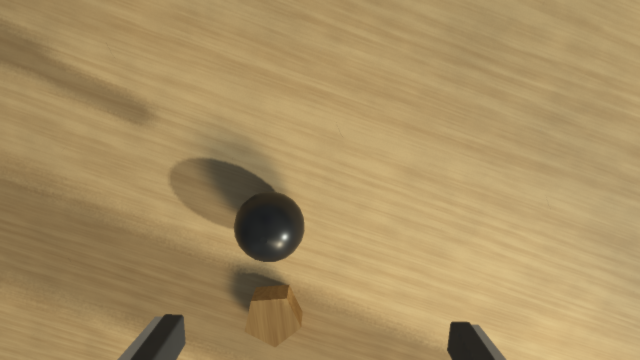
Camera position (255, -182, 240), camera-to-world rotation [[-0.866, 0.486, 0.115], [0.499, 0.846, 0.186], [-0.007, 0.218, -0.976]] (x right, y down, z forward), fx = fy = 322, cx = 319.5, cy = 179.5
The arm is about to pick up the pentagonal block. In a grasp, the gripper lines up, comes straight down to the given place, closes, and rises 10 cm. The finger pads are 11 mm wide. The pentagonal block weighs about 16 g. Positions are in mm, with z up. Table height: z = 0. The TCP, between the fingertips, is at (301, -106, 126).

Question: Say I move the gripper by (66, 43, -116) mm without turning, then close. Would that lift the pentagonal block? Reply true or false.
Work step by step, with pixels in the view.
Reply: Open fingertips: (208, 308) and (340, 312)
Their height above the table: 10 mm
Way in: clear.
The fingers overlap it by 10 mm from their tips.
Width at the pads: 41 mm
Once gripped, the pads press on it about 20° from head-on.
Weight: about 16 g
Center of mass: (273, 313), 3 mm horizontally from the middle of where it's gripped
The pads can hold that.
Answer: true

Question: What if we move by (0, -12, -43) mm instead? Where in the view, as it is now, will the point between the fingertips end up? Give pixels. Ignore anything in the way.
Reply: (306, 260)

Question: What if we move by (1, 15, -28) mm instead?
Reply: (331, 317)

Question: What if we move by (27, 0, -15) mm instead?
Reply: (266, 335)

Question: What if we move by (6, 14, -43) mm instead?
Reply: (320, 303)
